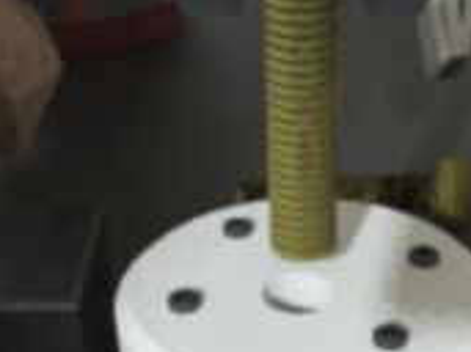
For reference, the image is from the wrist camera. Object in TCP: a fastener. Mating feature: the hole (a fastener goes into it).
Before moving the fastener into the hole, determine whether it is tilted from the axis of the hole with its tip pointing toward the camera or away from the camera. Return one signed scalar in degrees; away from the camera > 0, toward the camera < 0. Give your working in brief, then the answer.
Tip at (303,246)
20 mm back along its center line: (303,82)
If it were straight, that would be at (303,80)
The difference has a component of 1.4 px toward the camera
At about 3.6 px/mm, that's 1.4 / 3.6 = 0.4 mm
Its top leans asin(0.4 / 20) = 1° that way, so its tip points away from the camera
Final answer: 1
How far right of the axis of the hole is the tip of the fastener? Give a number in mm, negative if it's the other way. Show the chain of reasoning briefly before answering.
Tip at (303,246), hole at (298,293)
Gap along the axis ≈ 3.8 mm
Pushed straight in, it lands at (302,274)
Its miss has a component of 4.1 px right
Scale that way ≈ 8.49 px/mm
Offset = 4.1 / 8.49 = 0.5 mm
Final answer: 0.5
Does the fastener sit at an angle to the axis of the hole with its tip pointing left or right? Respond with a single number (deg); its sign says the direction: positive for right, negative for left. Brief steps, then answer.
Tip at (303,246)
20 mm back along its center line: (303,82)
If it were straight, that would be at (303,80)
The difference has a component of 0.4 px left
At about 9.52 px/mm, that's 0.4 / 9.52 = 0.0 mm
Its top leans asin(0.0 / 20) = 0° that way
Final answer: 0
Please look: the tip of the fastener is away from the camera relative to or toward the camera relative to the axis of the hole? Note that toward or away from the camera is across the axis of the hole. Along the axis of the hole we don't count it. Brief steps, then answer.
Tip at (303,246), hole at (298,293)
Gap along the axis ≈ 3.8 mm
Pushed straight in, it lands at (302,274)
Its miss has a component of 19.0 px away from the camera
Scale that way ≈ 4.52 px/mm
Offset = 19.0 / 4.52 = 4.2 mm
Final answer: Away
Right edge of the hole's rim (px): (336,293)
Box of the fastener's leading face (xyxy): [270, 230, 335, 263]
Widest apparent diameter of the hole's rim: 75 px
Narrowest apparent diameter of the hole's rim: 40 px
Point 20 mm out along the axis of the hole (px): (298,131)
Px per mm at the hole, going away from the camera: 4.7
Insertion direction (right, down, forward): [0.00, 0.79, 0.62]
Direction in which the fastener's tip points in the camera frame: [0.00, 0.78, 0.63]
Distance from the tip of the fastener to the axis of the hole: 4.2 mm
